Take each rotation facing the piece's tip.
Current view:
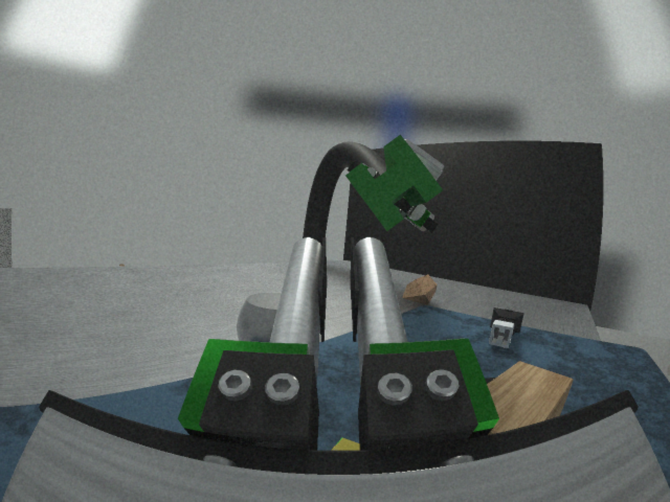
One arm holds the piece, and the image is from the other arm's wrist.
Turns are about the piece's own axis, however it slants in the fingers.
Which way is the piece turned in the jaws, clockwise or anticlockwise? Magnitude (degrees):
clockwise, 17 degrees
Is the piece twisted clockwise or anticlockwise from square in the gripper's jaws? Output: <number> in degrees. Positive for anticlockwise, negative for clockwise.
-17
